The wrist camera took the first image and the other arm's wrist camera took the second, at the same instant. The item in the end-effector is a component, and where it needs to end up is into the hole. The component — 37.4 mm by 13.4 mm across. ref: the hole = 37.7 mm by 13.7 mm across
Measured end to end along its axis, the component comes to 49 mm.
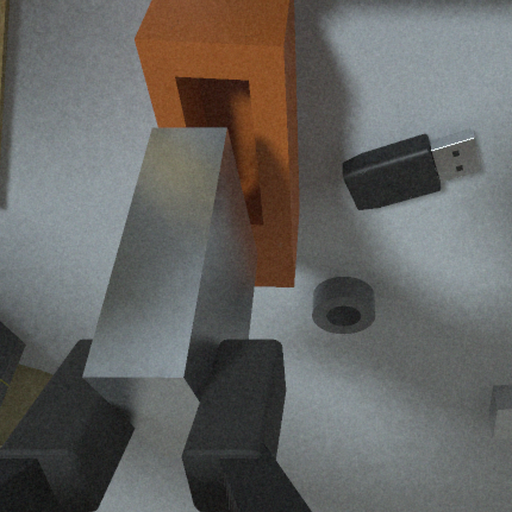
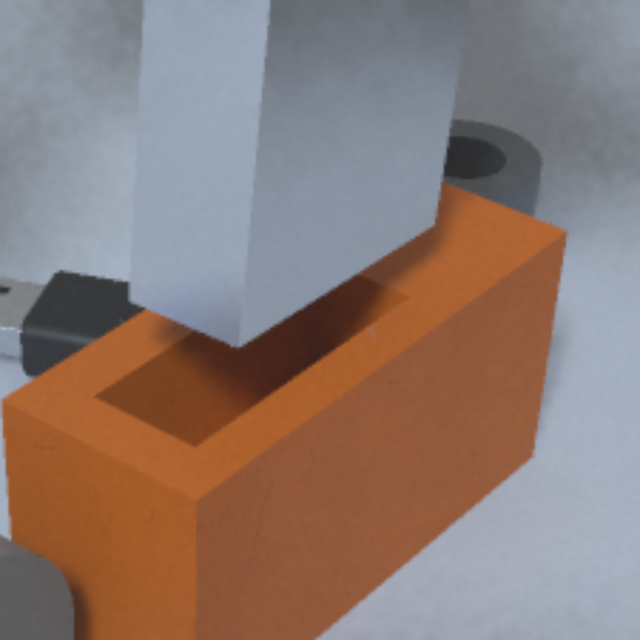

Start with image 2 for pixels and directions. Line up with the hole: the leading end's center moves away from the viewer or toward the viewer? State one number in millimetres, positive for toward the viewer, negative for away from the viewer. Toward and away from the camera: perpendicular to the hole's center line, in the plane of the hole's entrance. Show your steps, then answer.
Image 2: leading end at (289, 261), hole at (258, 344)
Image 1: leading end at (212, 200), hole at (225, 161)
Let g be the gap along the axis, d the offset away from image 2's camera, and s the offset to the right in image 2
s ≈ 2.9 mm
In image 2 it looks 8.7 mm out along the axis: 0.84 g + 0.54 d = 8.7
In image 1 it looks -0.9 mm across the axis (right is positive): 0.8 d - 0.6 s = -0.9
Solving: g = 9.7 mm, d = 1.0 mm
So: 1.0
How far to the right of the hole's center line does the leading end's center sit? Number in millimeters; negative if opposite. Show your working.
Leading end at (289, 261), hole at (258, 344)
Gap along the axis ≈ 9.7 mm
Pushed straight in, it lands at (285, 340)
Its miss has a component of 27.2 px to the right
Scale that way ≈ 9.26 px/mm
Offset = 27.2 / 9.26 = 2.9 mm
So: 2.9
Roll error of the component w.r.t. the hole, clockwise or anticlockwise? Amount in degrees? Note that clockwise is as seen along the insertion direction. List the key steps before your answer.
Across its leading end, its midline runs from (237, 240) to (342, 282)
Matched to the hole, that would run from (239, 239) to (340, 283)
So it's rolled about 3° anticlockwise
So: anticlockwise, 3°
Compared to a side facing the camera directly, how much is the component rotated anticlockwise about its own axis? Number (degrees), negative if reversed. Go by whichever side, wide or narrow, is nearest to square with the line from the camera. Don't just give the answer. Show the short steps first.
Across its leading end, its midline runs from (237, 240) to (342, 282)
Square to the camera, that would run from (225, 254) to (353, 268)
So it's rolled about 31° clockwise
So: -31
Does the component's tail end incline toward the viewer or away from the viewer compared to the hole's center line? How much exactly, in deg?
away, 4°
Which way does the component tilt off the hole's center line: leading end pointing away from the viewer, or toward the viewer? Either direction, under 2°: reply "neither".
toward
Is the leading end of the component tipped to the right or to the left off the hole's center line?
left
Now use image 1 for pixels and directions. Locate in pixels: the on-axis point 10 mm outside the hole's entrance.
(219, 192)
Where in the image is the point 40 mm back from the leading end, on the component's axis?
(182, 374)
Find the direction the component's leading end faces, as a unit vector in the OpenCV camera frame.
[0.00, -0.86, 0.51]
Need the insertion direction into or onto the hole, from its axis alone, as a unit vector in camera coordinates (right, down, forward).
[-0.01, -0.82, 0.58]
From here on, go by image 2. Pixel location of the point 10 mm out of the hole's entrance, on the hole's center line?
(261, 262)
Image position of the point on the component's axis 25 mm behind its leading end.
(314, 25)
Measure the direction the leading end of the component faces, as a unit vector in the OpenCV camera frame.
[-0.09, 0.77, 0.63]
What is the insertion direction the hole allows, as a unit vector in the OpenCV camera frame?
[-0.03, 0.73, 0.68]
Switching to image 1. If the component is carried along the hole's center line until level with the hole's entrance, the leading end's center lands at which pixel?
(219, 170)
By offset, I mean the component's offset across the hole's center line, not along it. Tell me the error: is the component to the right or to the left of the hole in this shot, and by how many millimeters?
To the left, 0.9 millimeters
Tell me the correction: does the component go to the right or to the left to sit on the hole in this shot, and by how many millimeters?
To the right, 0.9 millimeters
